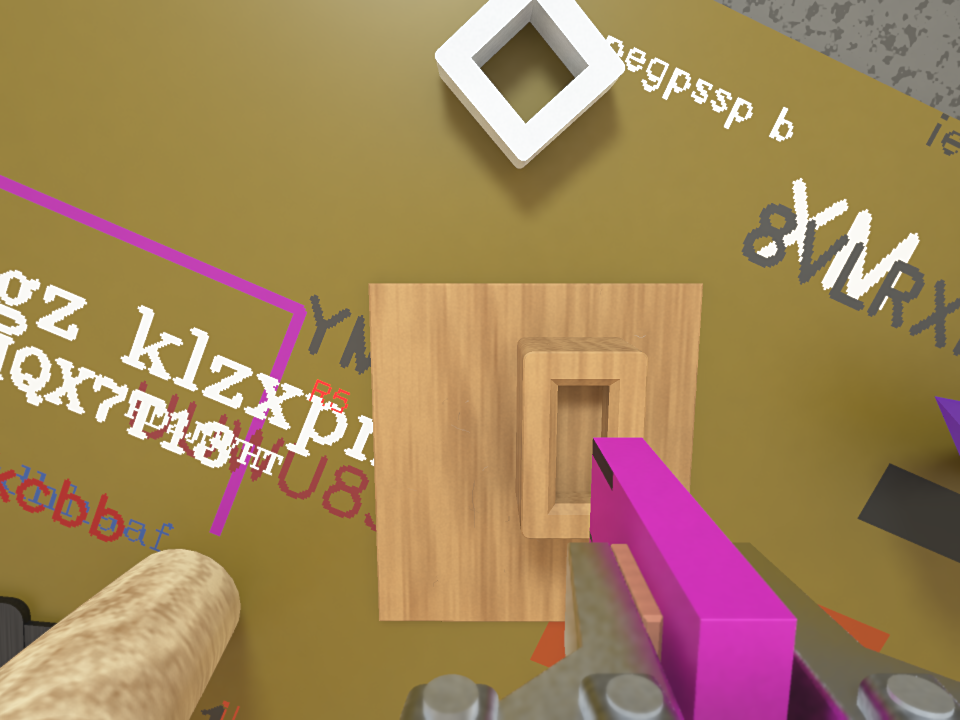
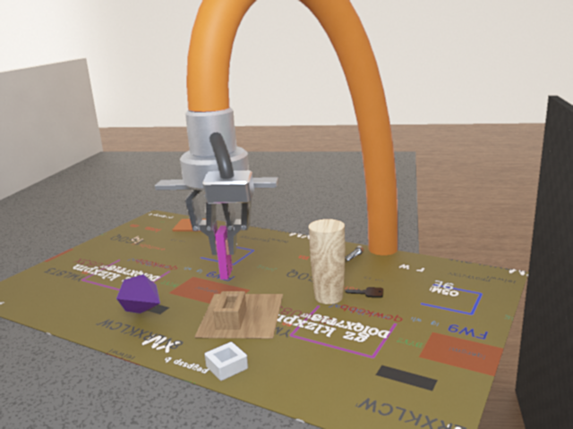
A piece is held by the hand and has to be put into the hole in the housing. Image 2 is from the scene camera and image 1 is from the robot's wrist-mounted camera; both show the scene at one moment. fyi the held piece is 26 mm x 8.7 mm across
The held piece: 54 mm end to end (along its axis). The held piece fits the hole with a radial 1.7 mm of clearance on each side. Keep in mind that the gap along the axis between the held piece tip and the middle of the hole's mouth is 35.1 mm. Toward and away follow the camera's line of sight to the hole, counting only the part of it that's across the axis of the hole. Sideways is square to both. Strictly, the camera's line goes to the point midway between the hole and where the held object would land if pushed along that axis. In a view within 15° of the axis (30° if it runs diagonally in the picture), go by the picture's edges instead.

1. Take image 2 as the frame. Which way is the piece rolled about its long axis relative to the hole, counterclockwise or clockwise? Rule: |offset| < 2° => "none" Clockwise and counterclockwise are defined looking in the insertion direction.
none

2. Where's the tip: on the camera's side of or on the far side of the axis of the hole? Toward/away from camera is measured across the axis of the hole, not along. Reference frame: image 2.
Camera's side

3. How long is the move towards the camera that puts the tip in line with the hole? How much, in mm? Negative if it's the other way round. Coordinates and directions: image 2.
-0.7
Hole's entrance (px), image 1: (583, 448)
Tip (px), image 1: (614, 506)
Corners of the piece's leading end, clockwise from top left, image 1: (592, 437), (641, 437), (635, 572), (588, 572)
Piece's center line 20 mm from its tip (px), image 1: (643, 561)
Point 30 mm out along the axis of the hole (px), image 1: (608, 499)
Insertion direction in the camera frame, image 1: [0.00, -0.18, 0.98]
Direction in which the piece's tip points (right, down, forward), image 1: [0.00, -0.18, 0.98]
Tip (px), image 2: (226, 274)
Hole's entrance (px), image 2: (229, 300)
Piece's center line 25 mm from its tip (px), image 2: (224, 254)
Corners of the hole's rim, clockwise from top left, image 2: (227, 294), (237, 294), (232, 307), (221, 307)
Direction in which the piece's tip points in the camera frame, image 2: [0.05, 0.93, 0.35]
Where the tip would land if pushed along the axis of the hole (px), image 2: (229, 301)
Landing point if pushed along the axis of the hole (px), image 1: (583, 445)
